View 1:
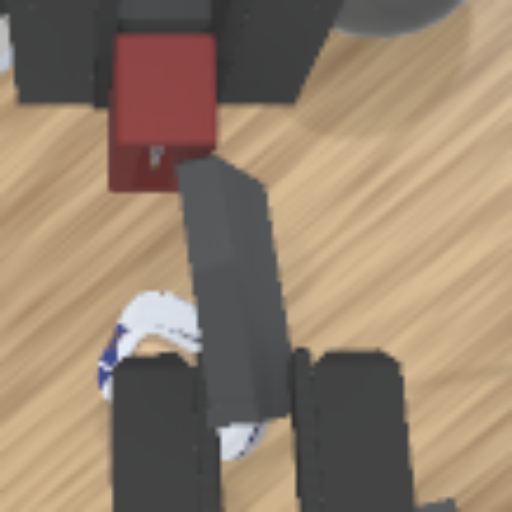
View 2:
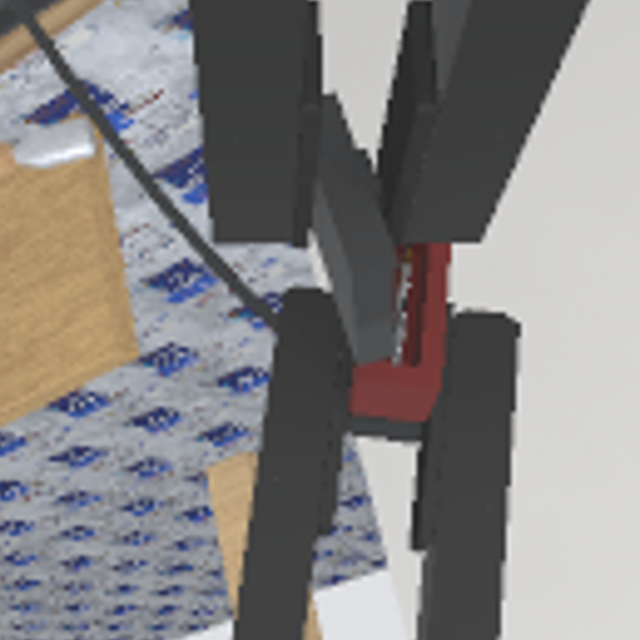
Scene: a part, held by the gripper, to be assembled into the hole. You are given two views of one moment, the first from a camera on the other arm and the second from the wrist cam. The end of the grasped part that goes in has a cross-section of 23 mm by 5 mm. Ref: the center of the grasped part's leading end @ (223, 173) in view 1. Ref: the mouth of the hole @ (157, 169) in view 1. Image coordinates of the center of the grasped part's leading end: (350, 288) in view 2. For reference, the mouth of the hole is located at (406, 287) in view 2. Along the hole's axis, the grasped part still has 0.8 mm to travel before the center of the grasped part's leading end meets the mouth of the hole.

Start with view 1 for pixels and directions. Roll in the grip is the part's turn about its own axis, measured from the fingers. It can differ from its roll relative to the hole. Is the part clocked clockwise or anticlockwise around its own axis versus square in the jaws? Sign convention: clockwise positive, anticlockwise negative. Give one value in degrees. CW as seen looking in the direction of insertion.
-14
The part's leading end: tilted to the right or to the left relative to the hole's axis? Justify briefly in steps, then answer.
Leading end at (223, 173)
20 mm back along its center line: (248, 340)
If it were straight, that would be at (229, 341)
The difference has a component of 18.9 px to the right
At about 8.65 px/mm, that's 18.9 / 8.65 = 2.2 mm
Its tail end leans asin(2.2 / 20) = 6° that way, so its leading end points to the left
Answer: Left
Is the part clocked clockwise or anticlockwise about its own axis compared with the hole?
Anticlockwise
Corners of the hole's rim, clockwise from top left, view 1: (141, 148), (189, 148), (171, 187), (130, 187)
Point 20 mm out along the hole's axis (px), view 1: (161, 335)
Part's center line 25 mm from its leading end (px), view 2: (344, 195)
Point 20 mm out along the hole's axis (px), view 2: (426, 216)
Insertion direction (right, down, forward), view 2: [0.00, 0.49, 0.87]
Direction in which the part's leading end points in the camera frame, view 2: [0.11, 0.49, 0.86]
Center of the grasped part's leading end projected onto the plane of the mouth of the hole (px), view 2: (349, 291)
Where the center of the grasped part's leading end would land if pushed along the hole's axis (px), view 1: (223, 166)
